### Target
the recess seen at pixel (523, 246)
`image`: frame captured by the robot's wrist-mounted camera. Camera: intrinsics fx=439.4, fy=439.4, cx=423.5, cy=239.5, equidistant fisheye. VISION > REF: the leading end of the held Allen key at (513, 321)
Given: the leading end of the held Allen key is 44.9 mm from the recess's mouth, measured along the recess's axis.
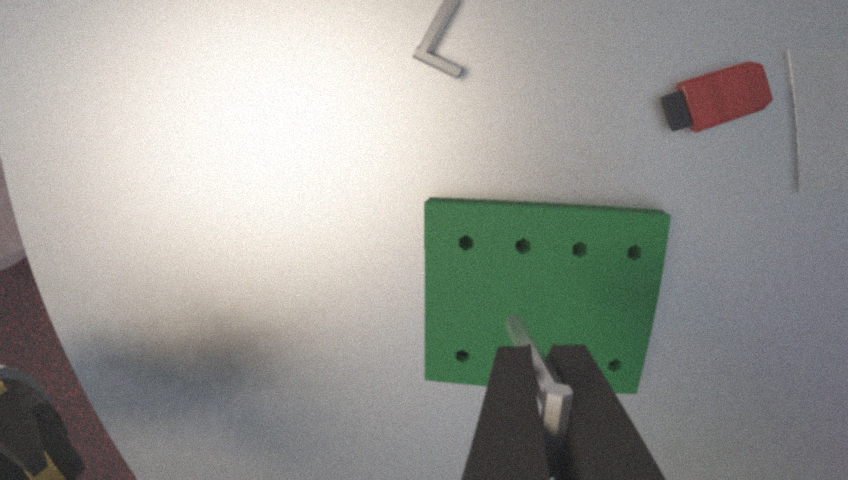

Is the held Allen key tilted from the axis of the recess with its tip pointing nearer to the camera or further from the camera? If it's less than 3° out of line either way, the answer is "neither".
Further
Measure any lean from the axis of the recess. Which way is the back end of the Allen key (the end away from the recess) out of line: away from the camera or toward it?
Toward it
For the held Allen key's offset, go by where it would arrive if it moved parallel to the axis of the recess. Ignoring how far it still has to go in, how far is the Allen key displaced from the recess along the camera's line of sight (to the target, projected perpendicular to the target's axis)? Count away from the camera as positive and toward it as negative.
+10 mm
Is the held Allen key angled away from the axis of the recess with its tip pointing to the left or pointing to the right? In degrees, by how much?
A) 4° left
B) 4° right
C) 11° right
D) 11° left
D
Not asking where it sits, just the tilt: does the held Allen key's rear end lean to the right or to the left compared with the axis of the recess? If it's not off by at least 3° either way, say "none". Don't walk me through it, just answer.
Right
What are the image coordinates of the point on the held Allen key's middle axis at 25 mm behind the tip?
(531, 355)
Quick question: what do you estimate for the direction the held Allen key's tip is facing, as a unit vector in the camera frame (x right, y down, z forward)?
[0.02, -0.15, 0.99]
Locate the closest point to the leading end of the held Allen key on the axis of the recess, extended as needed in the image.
(523, 290)
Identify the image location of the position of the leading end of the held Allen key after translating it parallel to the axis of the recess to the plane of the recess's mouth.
(516, 270)
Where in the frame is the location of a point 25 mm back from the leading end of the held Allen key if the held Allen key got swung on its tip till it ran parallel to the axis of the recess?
(510, 366)
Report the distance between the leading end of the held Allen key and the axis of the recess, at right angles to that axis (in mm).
10 mm
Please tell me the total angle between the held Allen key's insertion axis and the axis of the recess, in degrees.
13°
